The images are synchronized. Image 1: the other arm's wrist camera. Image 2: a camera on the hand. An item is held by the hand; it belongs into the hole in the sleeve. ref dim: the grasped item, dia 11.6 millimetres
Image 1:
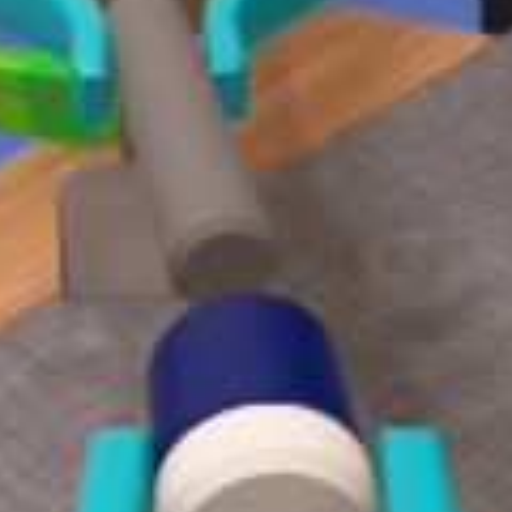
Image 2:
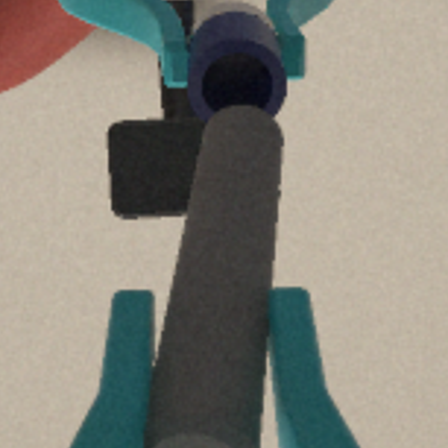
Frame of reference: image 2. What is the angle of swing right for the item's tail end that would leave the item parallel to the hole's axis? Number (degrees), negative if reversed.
7.4
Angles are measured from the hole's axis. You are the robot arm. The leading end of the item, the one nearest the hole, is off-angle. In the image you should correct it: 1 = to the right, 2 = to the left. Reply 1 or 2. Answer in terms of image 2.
2
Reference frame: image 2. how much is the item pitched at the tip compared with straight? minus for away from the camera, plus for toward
+7.9°
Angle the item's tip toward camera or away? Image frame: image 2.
away
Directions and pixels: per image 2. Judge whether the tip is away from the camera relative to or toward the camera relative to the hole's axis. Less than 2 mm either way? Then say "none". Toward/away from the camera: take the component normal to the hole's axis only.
none
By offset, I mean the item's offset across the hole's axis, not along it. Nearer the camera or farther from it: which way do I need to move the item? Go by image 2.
Farther from it.
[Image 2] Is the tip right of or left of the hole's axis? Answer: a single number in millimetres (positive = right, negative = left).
0.3
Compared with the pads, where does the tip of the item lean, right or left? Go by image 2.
right
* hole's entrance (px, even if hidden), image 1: (244, 377)
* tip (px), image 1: (226, 270)
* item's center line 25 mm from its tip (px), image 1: (184, 147)
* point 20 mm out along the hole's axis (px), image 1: (226, 272)
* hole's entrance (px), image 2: (237, 87)
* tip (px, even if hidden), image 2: (243, 135)
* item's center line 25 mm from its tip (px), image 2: (228, 242)
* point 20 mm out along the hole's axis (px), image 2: (241, 135)
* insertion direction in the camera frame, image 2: [0.01, -0.40, 0.92]
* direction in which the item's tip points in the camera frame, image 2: [0.13, -0.53, 0.84]
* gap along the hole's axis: 22.2 mm
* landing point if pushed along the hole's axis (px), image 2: (238, 81)
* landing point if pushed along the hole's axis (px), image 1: (246, 387)
